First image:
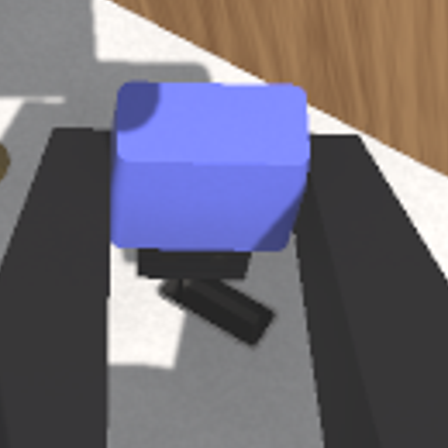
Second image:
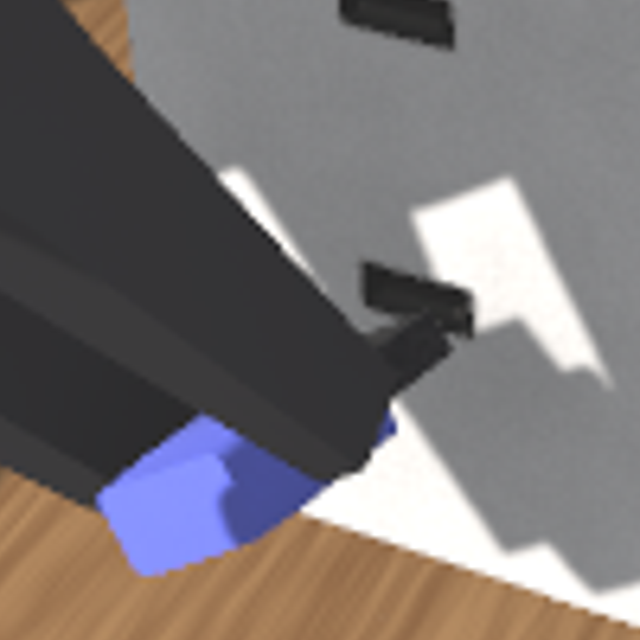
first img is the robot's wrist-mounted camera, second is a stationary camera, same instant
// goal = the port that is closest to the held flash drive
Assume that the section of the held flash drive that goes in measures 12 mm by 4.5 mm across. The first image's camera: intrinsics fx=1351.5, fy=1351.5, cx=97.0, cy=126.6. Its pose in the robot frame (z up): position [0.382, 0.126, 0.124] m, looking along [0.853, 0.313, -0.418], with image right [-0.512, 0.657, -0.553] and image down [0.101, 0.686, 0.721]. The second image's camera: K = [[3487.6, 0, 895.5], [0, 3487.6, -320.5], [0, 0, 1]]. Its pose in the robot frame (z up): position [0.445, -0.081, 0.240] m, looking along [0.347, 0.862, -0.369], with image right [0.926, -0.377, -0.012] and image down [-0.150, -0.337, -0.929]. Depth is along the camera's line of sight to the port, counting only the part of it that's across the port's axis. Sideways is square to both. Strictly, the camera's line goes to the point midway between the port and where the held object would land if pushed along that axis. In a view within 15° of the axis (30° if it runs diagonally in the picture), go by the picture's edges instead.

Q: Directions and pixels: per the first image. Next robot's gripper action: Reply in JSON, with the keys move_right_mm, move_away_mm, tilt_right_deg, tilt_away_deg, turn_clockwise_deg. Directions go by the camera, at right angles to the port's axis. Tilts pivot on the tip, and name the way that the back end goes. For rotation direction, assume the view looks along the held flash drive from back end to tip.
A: {"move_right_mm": 3.5, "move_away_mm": -1.2, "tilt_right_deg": -2, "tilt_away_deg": 1, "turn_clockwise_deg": 32}
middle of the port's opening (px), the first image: (217,302)
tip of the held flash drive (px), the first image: (190,261)
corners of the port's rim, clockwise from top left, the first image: (182,258), (276,313), (254,348), (158,292)
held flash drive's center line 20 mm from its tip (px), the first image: (203,176)
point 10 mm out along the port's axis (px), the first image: (222,265)
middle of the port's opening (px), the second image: (416,299)
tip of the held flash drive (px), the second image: (402,344)
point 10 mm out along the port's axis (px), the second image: (352,351)
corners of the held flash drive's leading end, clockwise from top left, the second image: (348,338), (432,307), (456,350), (372,380)
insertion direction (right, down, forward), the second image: [0.47, -0.33, 0.82]
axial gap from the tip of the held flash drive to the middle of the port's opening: 7.4 mm
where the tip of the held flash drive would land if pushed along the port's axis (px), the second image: (449,305)
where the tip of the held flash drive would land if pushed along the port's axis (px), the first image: (187,289)
